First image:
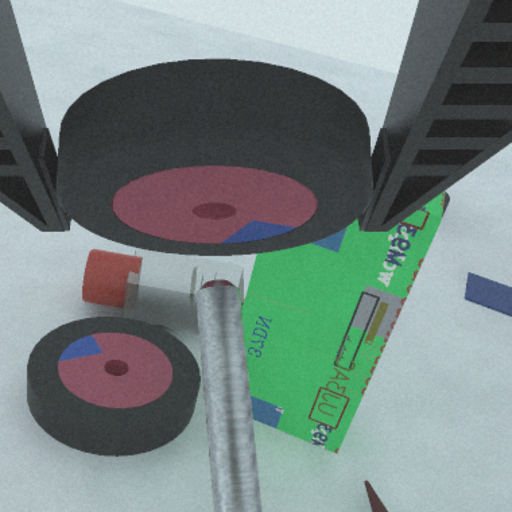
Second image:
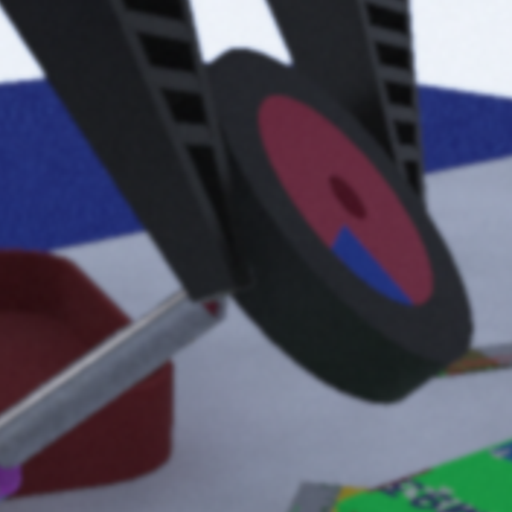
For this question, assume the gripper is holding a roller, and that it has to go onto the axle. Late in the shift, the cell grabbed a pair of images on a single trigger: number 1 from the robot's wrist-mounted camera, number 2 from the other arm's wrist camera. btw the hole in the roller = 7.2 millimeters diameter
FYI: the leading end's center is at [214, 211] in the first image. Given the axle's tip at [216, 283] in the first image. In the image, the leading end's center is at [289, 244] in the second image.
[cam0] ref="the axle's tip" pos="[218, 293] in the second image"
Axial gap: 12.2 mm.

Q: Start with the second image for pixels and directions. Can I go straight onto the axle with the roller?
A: No. Tilt the roller's back end 3° down in the image and 4° farther from the camera, pivoting on its leading end. Move the roller 1 mm farther from the camera. Then push it straight on.

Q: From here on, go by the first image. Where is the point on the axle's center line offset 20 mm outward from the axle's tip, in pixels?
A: [206, 166]

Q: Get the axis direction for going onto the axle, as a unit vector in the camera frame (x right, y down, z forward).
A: [0.09, 0.97, -0.24]

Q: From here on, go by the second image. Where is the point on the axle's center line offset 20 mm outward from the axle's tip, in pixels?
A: [337, 209]

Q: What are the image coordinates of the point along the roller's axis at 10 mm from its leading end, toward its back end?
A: [345, 199]

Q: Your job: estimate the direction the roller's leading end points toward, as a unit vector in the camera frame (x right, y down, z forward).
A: [-0.73, 0.61, 0.30]

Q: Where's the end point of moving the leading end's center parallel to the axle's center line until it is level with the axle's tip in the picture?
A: [217, 294]

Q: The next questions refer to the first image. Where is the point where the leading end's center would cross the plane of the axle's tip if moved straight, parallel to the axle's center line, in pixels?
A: [221, 283]
